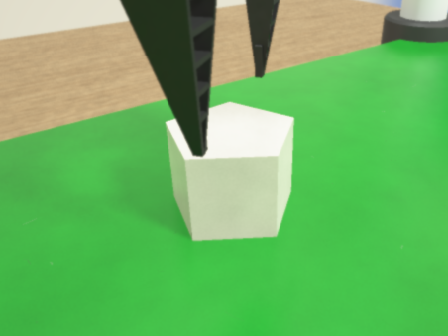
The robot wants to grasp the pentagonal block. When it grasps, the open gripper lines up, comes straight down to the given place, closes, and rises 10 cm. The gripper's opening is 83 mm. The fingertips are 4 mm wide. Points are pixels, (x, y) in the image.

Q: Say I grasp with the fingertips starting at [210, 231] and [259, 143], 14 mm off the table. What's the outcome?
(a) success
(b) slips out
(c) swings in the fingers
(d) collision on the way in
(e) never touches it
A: a
